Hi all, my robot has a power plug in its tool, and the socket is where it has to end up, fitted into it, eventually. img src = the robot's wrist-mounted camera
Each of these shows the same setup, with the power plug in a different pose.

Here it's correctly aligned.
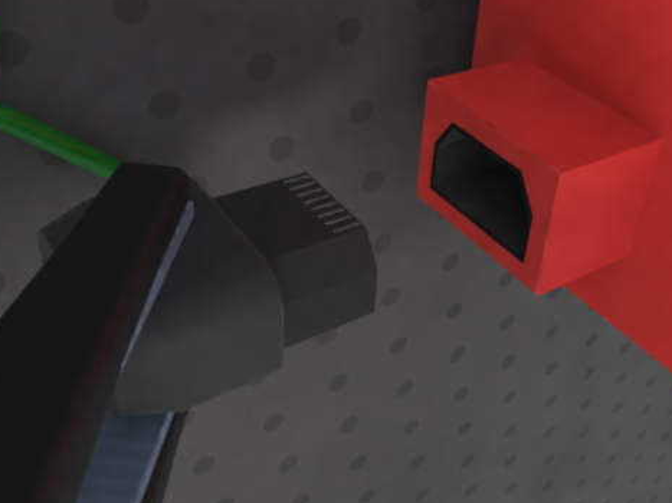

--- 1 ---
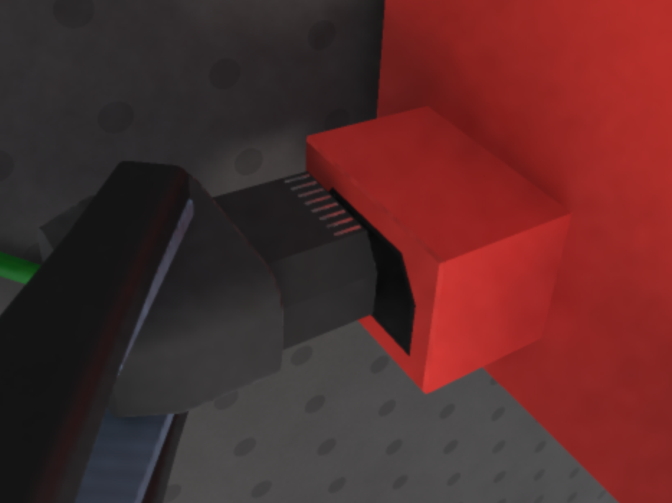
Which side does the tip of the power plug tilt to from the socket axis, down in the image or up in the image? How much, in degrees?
0°

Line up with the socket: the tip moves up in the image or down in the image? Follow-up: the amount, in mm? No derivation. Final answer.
down, 4 mm

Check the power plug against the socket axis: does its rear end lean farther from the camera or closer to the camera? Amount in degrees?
0°
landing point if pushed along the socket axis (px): (336, 233)
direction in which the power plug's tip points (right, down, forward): [0.78, -0.28, 0.56]
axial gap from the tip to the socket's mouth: 0 mm
